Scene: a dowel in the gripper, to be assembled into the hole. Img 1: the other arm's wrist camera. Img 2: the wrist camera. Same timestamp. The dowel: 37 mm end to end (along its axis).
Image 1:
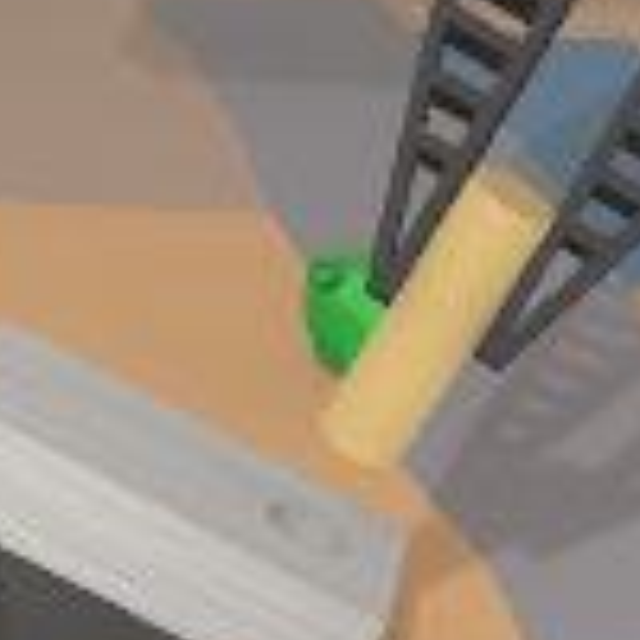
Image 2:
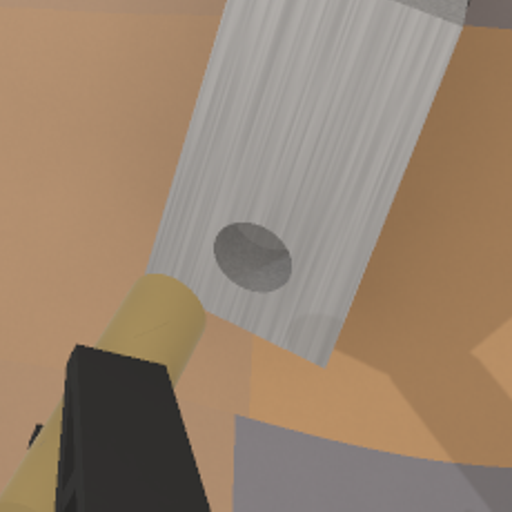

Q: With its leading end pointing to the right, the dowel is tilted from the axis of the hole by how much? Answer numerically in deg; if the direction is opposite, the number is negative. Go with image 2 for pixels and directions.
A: 3
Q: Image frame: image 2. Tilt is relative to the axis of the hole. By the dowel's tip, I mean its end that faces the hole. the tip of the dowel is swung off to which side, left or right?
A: right
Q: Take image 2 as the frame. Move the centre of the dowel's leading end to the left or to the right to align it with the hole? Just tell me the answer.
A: right
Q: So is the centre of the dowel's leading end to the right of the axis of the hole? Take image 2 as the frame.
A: no
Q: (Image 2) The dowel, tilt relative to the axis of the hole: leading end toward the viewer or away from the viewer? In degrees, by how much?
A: toward, 3°
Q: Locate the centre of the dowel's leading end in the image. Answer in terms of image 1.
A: [358, 439]
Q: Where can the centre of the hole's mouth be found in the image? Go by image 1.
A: [308, 529]
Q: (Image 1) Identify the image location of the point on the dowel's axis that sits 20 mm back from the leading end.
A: [442, 308]
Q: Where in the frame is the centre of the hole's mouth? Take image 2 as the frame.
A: [252, 257]
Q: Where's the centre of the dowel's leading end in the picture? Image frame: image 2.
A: [167, 308]
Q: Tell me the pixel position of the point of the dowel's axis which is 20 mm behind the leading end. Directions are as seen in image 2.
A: [101, 424]
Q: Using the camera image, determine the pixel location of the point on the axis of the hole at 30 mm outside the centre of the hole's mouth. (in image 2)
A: [187, 414]
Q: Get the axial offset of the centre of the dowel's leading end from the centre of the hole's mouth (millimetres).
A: 16.9 mm
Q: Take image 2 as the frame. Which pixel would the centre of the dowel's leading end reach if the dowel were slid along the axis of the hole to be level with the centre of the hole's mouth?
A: [205, 231]
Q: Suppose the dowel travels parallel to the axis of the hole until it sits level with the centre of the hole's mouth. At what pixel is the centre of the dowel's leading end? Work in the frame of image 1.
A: [295, 551]
